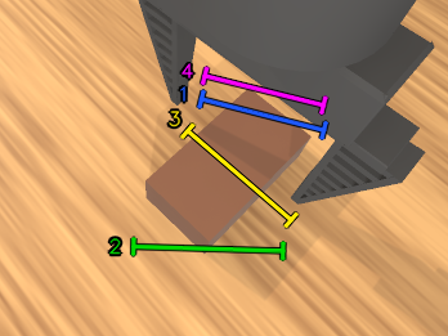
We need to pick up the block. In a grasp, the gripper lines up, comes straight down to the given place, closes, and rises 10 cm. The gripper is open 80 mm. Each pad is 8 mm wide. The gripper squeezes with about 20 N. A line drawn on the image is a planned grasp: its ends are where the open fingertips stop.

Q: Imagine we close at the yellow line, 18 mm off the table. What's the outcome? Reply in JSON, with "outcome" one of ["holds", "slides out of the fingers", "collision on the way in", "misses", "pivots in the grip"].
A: {"outcome": "holds"}
